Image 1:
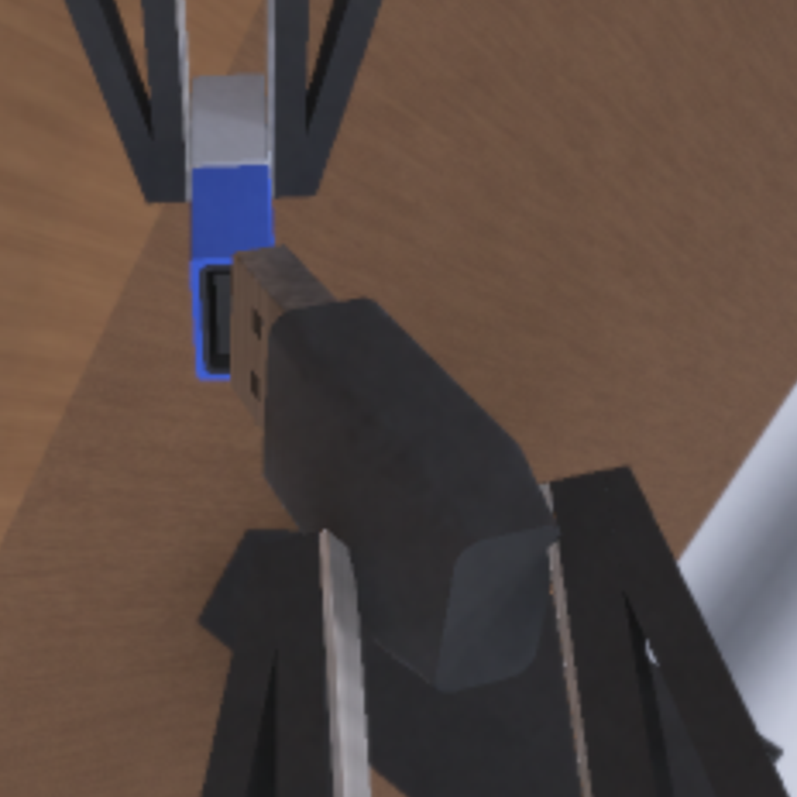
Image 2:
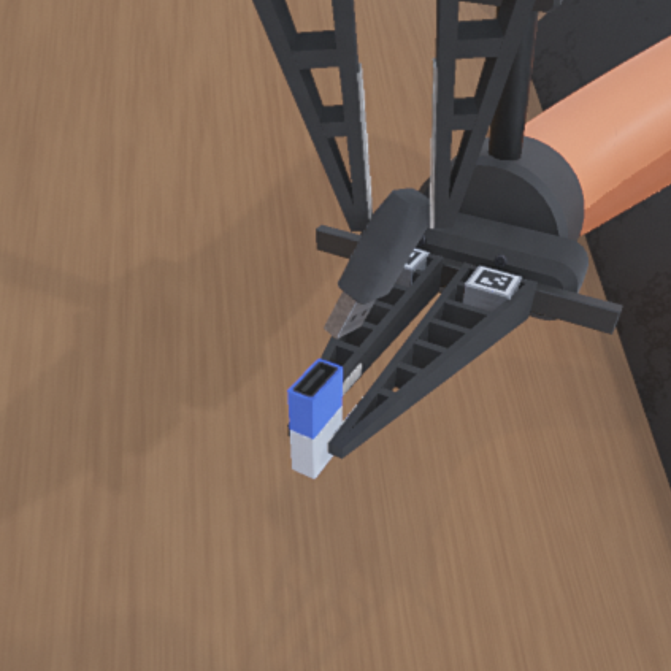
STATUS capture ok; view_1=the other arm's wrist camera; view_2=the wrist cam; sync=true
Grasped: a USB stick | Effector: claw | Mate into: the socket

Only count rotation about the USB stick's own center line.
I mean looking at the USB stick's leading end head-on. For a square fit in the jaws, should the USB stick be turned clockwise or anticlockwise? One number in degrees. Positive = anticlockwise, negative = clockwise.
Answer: -30
